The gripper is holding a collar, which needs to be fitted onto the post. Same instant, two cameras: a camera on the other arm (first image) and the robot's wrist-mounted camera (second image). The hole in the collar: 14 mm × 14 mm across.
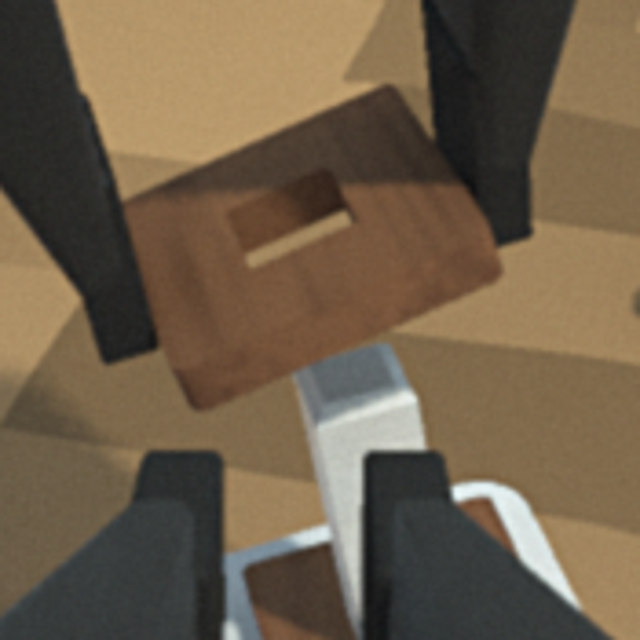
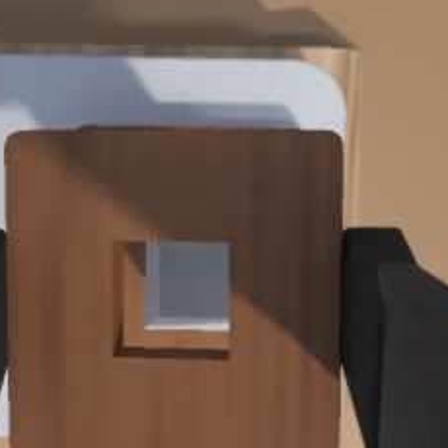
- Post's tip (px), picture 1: [351, 373]
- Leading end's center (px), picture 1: [308, 260]
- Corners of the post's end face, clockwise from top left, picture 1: [308, 363], [376, 343], [395, 384], [325, 405]
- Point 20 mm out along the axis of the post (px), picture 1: [325, 247]
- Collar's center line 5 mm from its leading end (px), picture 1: [295, 229]
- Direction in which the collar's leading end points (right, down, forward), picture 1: [0.33, 0.68, 0.65]
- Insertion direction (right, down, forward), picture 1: [0.18, 0.73, 0.66]
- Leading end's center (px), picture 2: [179, 292]
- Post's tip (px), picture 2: [194, 283]
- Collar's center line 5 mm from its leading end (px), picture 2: [172, 297]
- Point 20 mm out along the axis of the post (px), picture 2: [196, 306]
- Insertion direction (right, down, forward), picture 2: [0.01, -0.13, 0.99]
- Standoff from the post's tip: 18 mm
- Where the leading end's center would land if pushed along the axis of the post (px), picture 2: [178, 273]
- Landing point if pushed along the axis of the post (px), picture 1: [332, 372]
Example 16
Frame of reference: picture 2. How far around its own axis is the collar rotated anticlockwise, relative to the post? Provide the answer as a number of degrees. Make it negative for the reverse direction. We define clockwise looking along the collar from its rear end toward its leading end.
1
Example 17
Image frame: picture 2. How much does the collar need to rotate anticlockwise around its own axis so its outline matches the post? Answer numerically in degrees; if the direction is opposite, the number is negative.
-1
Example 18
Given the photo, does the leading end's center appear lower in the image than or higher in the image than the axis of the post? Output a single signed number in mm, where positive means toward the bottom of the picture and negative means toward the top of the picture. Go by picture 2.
-1
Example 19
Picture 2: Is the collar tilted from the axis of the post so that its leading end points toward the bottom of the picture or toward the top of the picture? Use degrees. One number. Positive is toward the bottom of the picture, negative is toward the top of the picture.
0
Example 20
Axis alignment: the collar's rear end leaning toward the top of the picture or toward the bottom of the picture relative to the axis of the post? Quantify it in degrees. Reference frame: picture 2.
0°
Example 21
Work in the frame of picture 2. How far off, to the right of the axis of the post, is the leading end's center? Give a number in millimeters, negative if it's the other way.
-2
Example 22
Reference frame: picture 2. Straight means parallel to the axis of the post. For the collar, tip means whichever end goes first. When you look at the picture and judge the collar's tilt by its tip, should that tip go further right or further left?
The tip should go further left.
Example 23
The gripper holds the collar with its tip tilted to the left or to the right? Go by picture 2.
The tip is tilted to the right.
